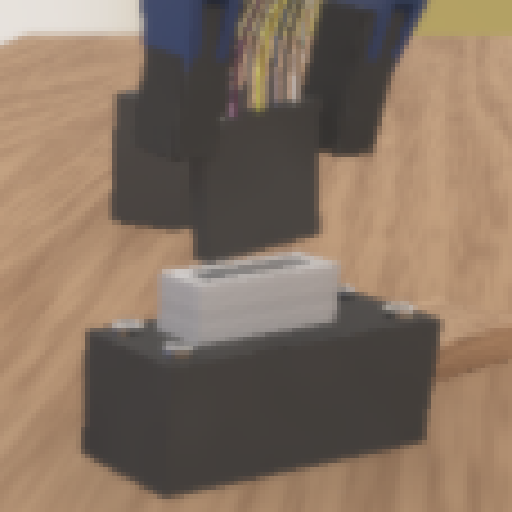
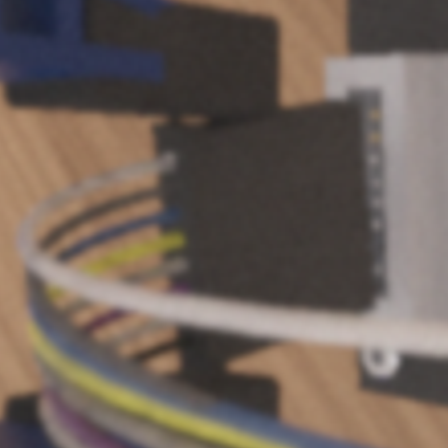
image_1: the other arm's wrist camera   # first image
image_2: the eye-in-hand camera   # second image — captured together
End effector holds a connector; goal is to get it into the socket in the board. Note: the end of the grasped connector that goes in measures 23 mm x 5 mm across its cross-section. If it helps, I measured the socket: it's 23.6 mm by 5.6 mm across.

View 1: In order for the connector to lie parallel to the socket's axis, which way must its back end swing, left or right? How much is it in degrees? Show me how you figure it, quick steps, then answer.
Leading end at (257, 248)
20 mm back along its center line: (253, 129)
If it were straight, that would be at (267, 127)
The difference has a component of 13.6 px left
At about 6.03 px/mm, that's 13.6 / 6.03 = 2.3 mm
Its back end leans asin(2.3 / 20) = 7° that way, so its leading end points right
Answer: Right, 7°

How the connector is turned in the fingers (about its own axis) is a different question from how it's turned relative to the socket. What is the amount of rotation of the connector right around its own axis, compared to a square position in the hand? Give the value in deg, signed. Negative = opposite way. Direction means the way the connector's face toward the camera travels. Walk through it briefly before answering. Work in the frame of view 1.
Across its leading end, its midline runs from (201, 263) to (311, 233)
Square in the fingers, that would run from (204, 264) to (307, 232)
So it's rolled about 5° left
Answer: -5

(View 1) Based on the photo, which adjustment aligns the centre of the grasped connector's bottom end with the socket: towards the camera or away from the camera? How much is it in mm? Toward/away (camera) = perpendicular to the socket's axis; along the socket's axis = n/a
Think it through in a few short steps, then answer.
View 1: leading end at (257, 248), socket at (251, 268)
View 2: leading end at (355, 203), socket at (367, 193)
Let g be the gap along the axis, d the offset away from view 1's camera, and s the offset to the right in view 1
s ≈ 0.7 mm
In view 1 it looks 3.4 mm out along the axis: 0.97 g + 0.22 d = 3.4
In view 2 it looks 1.0 mm across the axis (down is positive): -0.7 d - 0.71 s = 1.0
Solving: g = 4.0 mm, d = -2.1 mm
Answer: Away, 2.1 mm

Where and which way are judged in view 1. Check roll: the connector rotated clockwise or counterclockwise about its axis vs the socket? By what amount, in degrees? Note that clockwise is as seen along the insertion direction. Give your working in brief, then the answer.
Across its leading end, its midline runs from (201, 263) to (311, 233)
Matched to the socket, that would run from (202, 264) to (309, 232)
So it's rolled about 3° clockwise
Answer: Clockwise, 3°

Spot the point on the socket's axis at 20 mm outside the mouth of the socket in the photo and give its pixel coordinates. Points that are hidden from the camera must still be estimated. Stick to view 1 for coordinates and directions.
(260, 150)

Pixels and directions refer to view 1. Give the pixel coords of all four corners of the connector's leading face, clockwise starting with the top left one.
(193, 261), (303, 231), (320, 235), (209, 266)

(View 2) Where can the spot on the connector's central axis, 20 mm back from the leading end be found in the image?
(206, 244)

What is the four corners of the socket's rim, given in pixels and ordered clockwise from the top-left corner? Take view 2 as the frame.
(345, 87), (382, 86), (388, 300), (352, 295)

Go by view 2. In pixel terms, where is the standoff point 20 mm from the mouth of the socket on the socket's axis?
(226, 209)

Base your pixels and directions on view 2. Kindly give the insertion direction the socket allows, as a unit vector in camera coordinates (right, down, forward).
[0.67, -0.08, 0.73]

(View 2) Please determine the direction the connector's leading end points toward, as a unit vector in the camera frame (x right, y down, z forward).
[0.69, -0.19, 0.70]

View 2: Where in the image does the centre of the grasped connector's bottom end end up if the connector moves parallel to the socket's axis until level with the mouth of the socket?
(380, 200)

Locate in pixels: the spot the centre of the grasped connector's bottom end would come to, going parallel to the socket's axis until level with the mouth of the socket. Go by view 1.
(255, 271)

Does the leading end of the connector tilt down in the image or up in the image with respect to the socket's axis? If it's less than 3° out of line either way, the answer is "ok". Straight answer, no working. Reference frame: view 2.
Up

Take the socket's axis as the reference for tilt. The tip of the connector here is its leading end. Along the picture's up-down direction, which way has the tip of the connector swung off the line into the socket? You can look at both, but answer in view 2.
Upward
